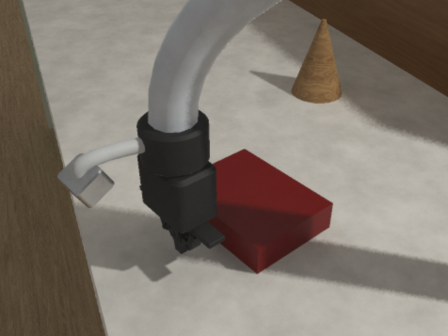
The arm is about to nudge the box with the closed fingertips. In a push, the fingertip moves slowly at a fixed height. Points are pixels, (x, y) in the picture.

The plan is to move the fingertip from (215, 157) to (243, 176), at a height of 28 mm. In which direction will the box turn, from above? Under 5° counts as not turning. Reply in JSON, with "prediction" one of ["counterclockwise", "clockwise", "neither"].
{"prediction": "clockwise"}
